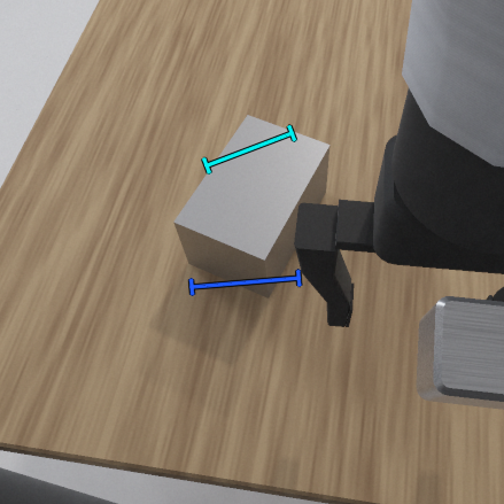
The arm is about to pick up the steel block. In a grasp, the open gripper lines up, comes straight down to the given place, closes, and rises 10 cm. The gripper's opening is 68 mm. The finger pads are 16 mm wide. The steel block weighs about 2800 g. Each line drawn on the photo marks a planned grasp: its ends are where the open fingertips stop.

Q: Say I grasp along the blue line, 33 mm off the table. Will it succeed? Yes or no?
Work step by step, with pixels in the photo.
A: Open fingertips: [191, 286] and [298, 278]
Way in: clear.
The fingers overlap it by 23 mm from their tips.
They meet a corner or a slope.
That's too steep for friction to hold.
Answer: No
